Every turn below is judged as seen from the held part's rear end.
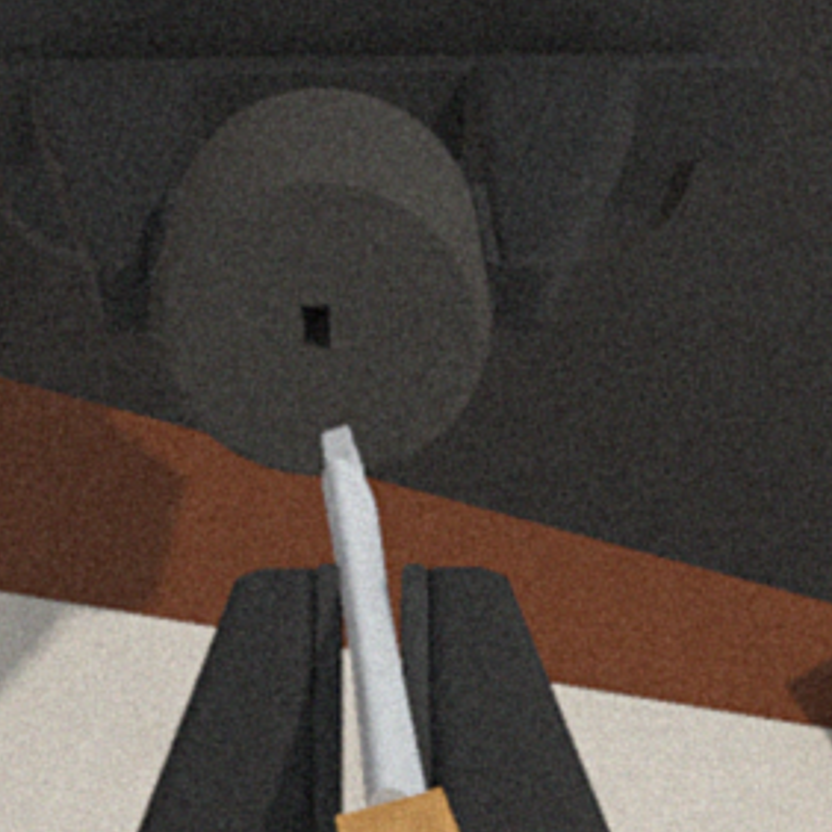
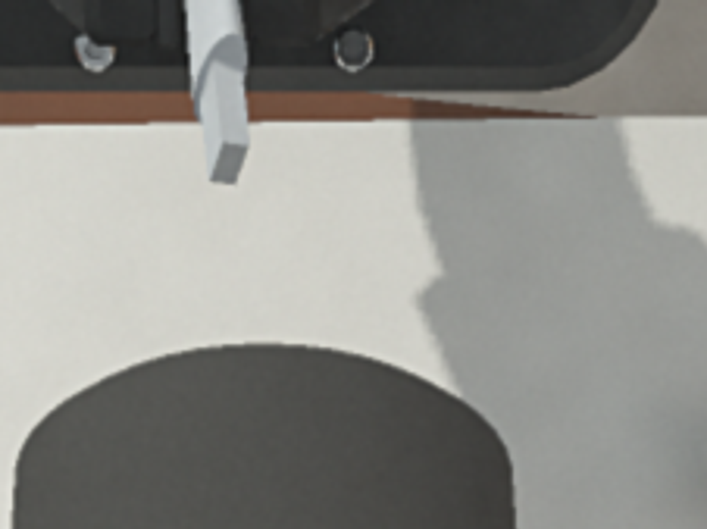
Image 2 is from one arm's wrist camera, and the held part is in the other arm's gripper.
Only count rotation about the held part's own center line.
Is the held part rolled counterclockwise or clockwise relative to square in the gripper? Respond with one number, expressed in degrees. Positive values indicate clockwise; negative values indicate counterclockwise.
-16
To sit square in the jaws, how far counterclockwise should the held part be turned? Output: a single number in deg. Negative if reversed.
-16
